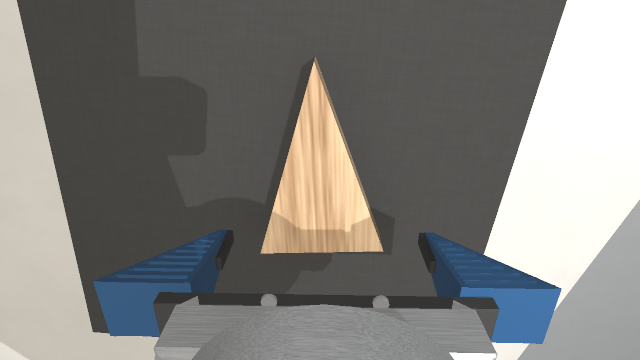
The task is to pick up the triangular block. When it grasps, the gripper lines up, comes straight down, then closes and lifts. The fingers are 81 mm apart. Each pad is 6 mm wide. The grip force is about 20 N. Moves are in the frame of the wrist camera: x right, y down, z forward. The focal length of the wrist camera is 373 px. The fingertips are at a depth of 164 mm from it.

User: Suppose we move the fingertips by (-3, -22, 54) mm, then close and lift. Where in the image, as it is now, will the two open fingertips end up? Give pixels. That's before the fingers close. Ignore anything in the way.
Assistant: (250, 183) and (388, 185)

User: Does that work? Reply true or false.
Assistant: true

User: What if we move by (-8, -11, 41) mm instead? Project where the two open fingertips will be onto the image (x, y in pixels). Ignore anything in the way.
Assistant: (235, 204) and (382, 206)

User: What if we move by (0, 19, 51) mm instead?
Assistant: (254, 255) and (394, 257)
